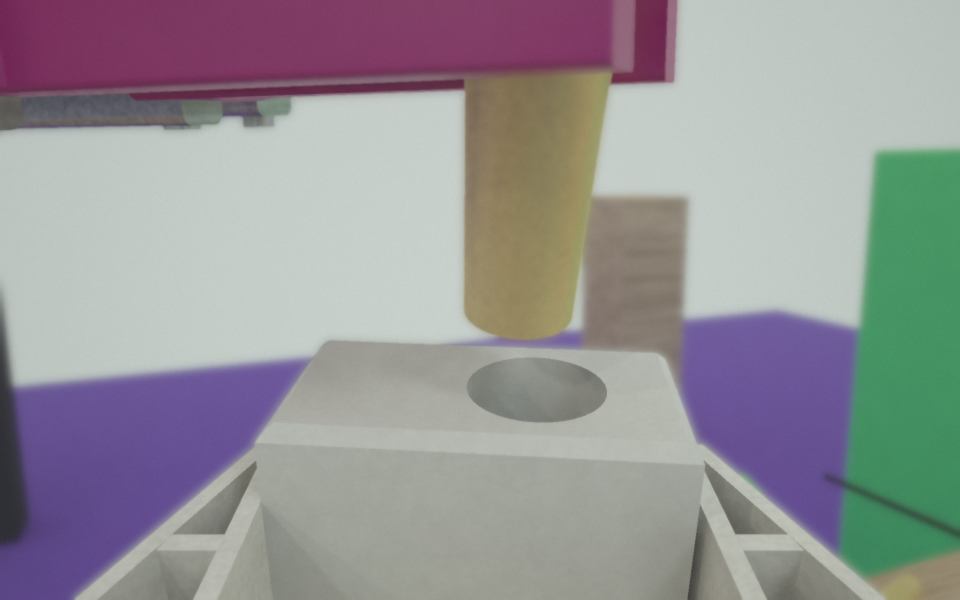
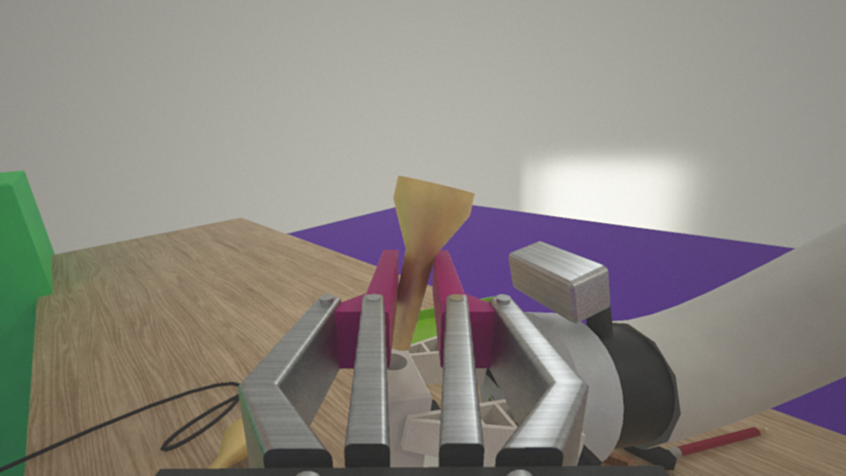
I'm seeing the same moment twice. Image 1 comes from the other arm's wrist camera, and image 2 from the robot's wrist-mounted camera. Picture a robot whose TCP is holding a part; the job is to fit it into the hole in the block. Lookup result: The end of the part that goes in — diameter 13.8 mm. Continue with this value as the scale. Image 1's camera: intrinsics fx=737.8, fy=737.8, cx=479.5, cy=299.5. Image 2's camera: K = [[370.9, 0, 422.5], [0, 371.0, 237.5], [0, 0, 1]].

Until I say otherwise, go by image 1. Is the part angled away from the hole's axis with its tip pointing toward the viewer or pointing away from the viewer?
Away

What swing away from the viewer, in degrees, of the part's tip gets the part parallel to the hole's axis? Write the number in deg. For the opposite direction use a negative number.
-8.4

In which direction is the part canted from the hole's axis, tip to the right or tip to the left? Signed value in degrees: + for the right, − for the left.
-2.8

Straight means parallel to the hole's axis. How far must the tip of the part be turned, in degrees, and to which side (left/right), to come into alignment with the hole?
2.8 degrees, right

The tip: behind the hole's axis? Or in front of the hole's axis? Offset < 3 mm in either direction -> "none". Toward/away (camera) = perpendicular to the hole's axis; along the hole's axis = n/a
none
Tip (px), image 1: (517, 311)
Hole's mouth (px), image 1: (536, 387)
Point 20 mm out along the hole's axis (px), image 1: (543, 204)
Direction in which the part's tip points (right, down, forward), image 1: [-0.05, 0.87, 0.49]
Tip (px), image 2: (398, 345)
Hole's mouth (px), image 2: (391, 361)
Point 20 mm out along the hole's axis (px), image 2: (395, 322)
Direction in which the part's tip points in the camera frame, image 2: [-0.23, 0.97, 0.11]
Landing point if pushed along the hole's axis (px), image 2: (396, 363)
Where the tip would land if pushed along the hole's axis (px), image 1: (515, 394)

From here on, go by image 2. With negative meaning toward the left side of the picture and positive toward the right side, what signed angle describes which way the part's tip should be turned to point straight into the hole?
+7.2°
